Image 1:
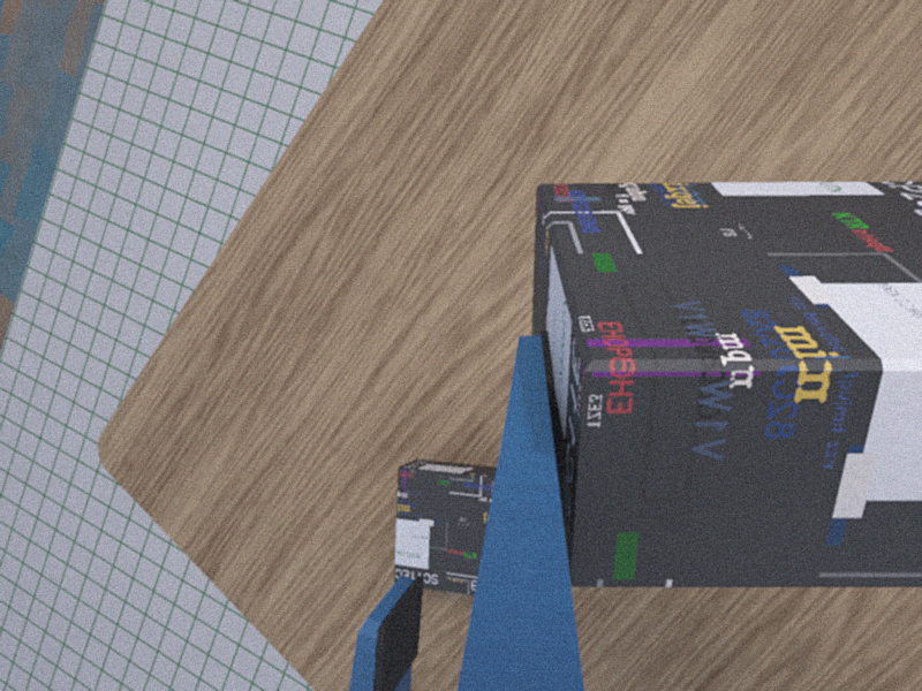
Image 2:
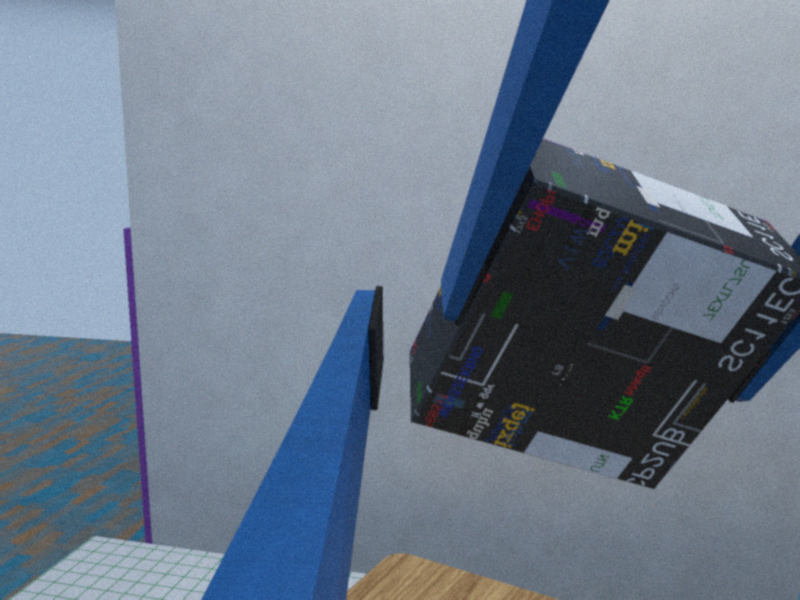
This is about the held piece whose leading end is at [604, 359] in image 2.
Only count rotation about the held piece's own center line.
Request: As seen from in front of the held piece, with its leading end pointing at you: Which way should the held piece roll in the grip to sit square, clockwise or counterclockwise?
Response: counterclockwise
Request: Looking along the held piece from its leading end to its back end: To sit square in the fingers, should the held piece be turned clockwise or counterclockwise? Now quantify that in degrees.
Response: counterclockwise, 2 deg
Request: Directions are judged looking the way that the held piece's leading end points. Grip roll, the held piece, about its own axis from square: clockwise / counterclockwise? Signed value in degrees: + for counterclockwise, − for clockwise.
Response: +2
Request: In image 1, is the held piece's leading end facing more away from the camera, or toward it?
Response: away
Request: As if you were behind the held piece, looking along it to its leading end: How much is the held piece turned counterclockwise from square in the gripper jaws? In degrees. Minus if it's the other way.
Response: +2
